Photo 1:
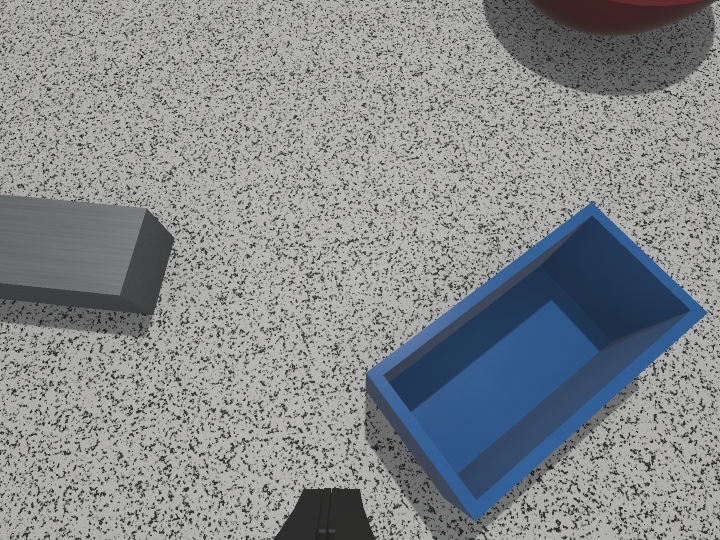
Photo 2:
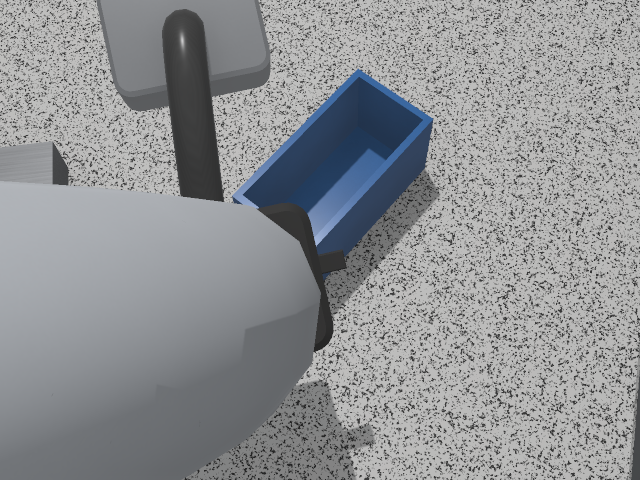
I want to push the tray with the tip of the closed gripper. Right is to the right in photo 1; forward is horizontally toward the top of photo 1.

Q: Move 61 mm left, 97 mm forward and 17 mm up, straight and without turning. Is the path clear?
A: Yes

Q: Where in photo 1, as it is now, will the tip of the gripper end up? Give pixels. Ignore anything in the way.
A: (167, 211)

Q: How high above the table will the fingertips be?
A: 60 mm

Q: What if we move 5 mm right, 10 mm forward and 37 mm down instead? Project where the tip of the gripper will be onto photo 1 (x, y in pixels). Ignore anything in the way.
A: (350, 461)

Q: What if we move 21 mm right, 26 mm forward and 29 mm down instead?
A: (391, 419)

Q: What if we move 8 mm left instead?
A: (307, 502)

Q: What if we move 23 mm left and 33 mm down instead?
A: (279, 490)
